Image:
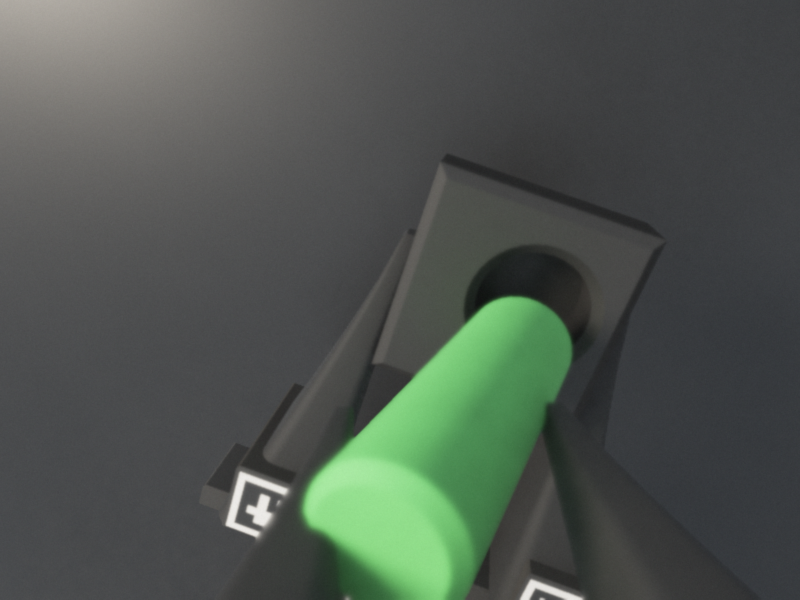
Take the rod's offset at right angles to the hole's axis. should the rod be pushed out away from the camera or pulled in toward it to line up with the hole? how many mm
pulled in toward the camera, 5.1 mm
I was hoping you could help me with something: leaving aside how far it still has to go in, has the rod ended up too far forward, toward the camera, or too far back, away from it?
back
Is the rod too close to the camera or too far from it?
Too far
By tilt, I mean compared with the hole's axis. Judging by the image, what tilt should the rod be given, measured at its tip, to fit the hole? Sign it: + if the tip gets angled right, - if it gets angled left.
-14.9°
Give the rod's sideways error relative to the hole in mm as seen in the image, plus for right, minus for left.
-2.9 mm
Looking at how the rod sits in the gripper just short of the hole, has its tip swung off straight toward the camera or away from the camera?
Its tip has swung 3.5° away from the camera.
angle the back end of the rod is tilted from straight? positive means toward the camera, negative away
+3.5°
